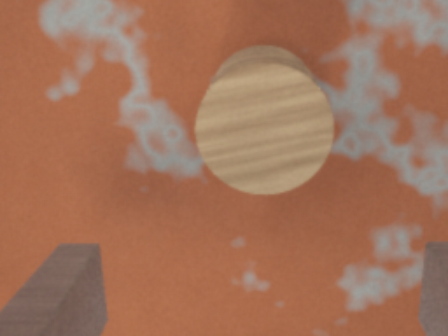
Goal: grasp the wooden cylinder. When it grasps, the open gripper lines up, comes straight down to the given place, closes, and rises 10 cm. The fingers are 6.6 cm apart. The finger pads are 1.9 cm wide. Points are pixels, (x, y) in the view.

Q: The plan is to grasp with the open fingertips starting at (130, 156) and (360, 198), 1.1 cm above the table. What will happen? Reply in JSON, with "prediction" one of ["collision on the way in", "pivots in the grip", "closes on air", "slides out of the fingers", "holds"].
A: {"prediction": "slides out of the fingers"}
